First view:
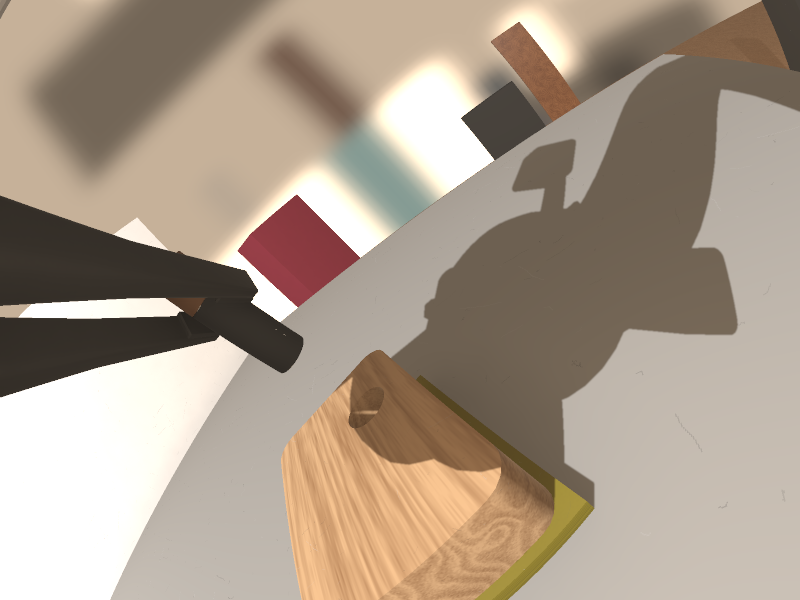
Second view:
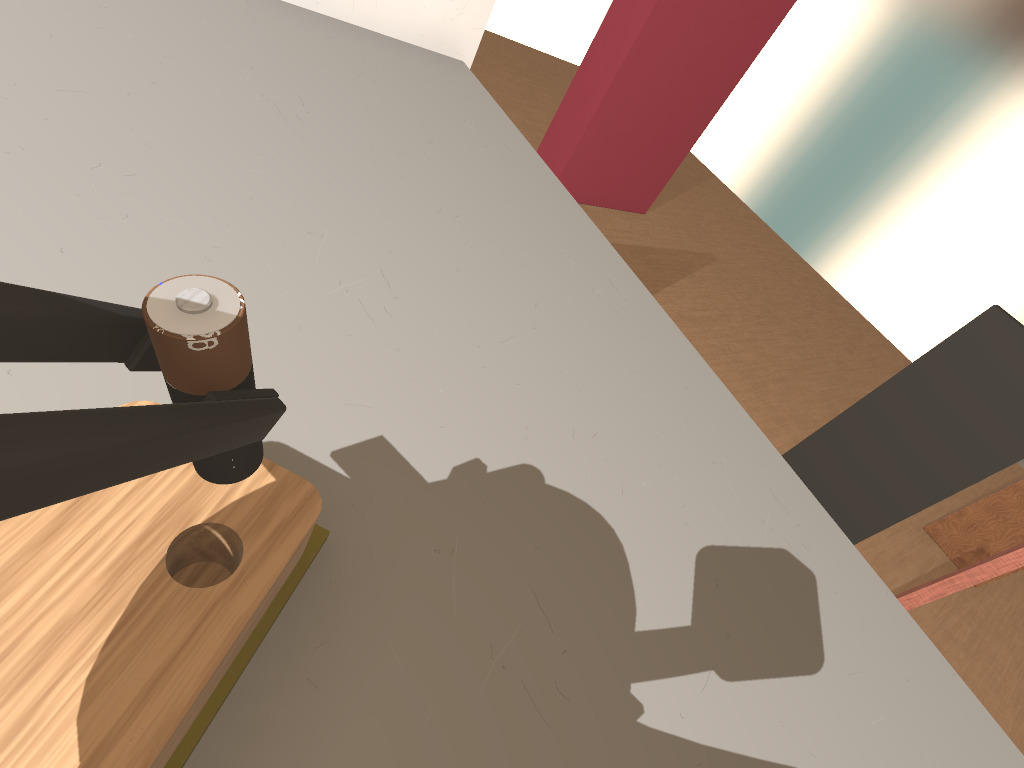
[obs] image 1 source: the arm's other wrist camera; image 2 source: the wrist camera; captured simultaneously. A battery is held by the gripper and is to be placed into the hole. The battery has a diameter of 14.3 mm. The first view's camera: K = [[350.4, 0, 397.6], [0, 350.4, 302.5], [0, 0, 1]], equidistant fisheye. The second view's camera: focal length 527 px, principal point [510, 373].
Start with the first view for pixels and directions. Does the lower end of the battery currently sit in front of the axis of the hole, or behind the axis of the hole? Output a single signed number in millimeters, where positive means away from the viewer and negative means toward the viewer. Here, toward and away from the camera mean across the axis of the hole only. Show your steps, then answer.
The first view: tip at [291, 355], hole at [365, 407]
The second view: tip at [229, 456], hole at [205, 554]
Let g be the gap along the axis, d the offset away from the first view's camera, and s the offset downward in the first view
s ≈ 1.9 mm
In the first view it looks 30.0 mm out along the axis: 0.89 g + 0.46 d = 30.0
In the second view it looks 21.0 mm out along the axis: 0.4 g + 0.86 d + 0.32 s = 21.0
Solving: g = 28.2 mm, d = 10.6 mm
Final answer: +10.6
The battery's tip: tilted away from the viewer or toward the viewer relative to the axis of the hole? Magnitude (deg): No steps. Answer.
7° away
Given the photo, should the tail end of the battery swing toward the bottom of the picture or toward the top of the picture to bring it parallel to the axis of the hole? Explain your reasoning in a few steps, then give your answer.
Tip at [291, 355]
30 mm back along its center line: [216, 306]
If it were straight, that would be at [224, 295]
The difference has a component of 12.6 px toward the bottom of the picture
At about 3.12 px/mm, that's 12.6 / 3.12 = 4.0 mm
Its tail end leans asin(4.0 / 30) = 8° that way, so its tip points toward the top of the picture
Final answer: Up
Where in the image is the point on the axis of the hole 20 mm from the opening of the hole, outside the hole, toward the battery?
[321, 371]
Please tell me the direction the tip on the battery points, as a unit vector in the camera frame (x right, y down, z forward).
[0.68, 0.55, 0.48]
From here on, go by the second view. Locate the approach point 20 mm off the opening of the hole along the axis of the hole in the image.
[210, 516]
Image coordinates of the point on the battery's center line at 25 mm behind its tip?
[215, 394]
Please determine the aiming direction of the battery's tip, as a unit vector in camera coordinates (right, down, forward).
[-0.29, 0.60, 0.75]
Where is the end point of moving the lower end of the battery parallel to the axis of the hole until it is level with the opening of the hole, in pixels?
[220, 514]
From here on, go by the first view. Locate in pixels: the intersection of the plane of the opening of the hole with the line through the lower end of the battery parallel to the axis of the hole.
[351, 403]
